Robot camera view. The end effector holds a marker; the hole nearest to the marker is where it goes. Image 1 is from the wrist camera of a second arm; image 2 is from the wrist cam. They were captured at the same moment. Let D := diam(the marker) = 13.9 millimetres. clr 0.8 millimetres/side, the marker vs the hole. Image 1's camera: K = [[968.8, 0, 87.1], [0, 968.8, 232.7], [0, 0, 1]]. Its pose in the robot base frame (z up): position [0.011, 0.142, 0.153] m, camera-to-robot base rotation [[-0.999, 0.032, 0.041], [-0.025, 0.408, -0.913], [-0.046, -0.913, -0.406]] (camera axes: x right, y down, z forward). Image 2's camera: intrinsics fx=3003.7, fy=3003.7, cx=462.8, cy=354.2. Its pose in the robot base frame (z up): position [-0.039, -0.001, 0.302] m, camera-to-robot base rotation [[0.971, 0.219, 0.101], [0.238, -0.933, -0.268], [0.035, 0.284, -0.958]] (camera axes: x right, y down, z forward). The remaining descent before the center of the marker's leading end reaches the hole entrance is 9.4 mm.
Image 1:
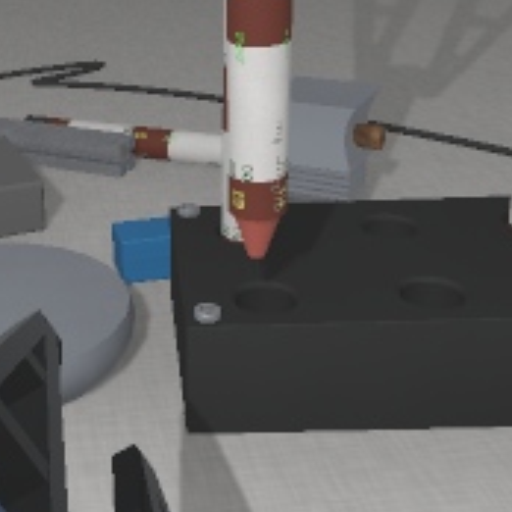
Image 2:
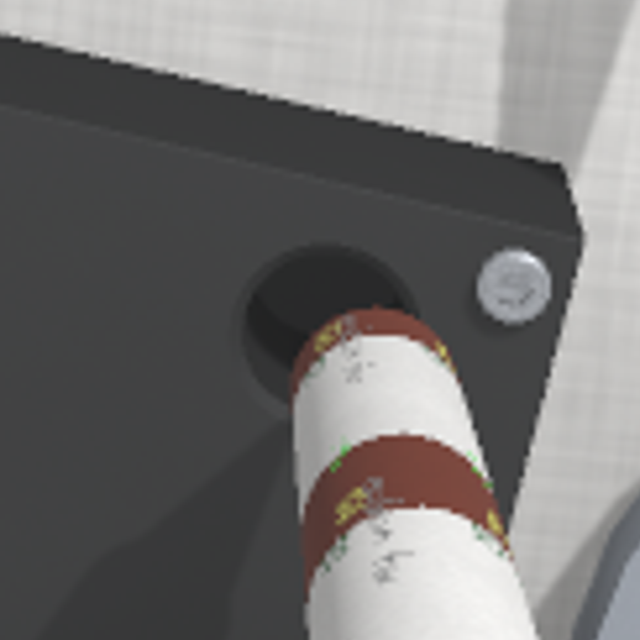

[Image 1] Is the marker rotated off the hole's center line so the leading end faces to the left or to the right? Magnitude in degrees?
right, 1°
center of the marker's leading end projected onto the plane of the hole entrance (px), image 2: (365, 315)
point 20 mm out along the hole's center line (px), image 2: (323, 403)
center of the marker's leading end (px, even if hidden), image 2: (365, 344)
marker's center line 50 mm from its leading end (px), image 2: (394, 497)
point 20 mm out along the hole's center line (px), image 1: (268, 224)
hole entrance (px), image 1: (265, 296)
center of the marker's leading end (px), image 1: (256, 268)
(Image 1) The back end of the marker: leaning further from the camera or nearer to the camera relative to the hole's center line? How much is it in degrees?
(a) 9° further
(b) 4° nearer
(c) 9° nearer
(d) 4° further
b
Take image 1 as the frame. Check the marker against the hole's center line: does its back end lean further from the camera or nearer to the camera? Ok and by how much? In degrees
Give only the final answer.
nearer, 4°
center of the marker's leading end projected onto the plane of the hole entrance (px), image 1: (255, 302)
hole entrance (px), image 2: (325, 338)
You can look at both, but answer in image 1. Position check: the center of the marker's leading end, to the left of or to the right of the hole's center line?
left
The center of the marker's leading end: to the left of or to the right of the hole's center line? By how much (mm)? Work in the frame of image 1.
left, 3 mm
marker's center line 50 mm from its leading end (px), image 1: (258, 74)
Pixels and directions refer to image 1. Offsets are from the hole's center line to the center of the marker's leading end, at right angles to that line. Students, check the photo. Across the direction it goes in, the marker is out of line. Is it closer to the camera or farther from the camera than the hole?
Closer
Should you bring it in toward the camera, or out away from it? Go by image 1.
Out away from it
